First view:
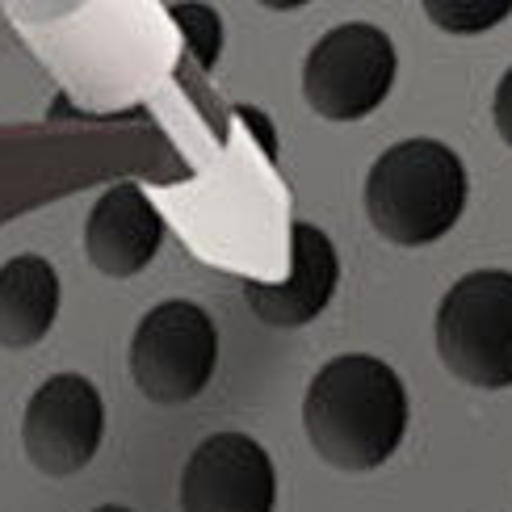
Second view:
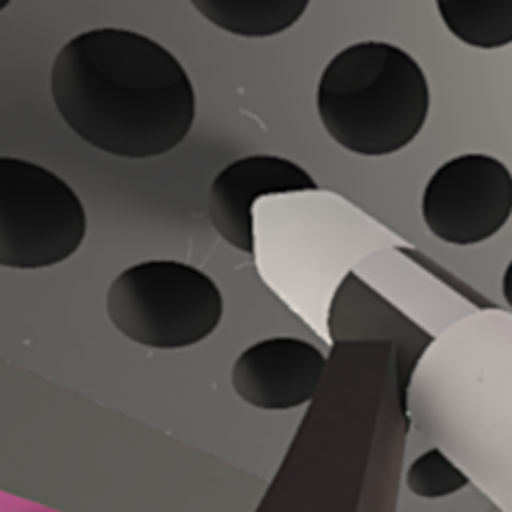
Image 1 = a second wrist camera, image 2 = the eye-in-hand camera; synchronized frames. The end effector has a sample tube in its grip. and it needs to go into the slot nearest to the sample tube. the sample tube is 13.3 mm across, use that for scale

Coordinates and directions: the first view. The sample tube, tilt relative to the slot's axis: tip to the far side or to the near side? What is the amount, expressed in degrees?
Near side, 5 degrees
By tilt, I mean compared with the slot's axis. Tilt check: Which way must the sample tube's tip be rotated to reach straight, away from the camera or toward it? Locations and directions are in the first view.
The tip must be rotated 5° away from the camera.
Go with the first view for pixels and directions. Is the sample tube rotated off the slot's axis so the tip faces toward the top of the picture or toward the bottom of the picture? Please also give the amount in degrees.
Down, 19 degrees
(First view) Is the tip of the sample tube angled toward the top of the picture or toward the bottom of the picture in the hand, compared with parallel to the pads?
Down
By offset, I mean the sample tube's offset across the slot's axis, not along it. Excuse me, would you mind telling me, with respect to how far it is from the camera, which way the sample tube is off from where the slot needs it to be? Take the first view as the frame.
Too far from the camera
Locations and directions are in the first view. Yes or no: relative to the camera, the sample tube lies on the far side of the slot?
Yes
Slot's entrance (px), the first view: (290, 273)
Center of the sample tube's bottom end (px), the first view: (276, 270)
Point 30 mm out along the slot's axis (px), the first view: (162, 218)
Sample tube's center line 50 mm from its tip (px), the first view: (87, 14)
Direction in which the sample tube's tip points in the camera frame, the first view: [0.44, 0.64, 0.63]
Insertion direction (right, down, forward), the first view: [0.54, 0.34, 0.77]
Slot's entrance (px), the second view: (266, 207)
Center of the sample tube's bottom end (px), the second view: (265, 208)
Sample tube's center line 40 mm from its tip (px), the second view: (456, 364)
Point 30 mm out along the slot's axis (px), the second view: (294, 341)
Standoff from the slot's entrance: 2 mm
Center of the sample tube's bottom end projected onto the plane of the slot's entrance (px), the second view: (264, 201)
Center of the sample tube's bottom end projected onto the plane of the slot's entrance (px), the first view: (284, 273)
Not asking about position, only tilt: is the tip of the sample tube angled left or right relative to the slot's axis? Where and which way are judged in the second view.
Left
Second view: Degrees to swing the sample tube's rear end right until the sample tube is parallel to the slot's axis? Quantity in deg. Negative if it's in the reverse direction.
-20
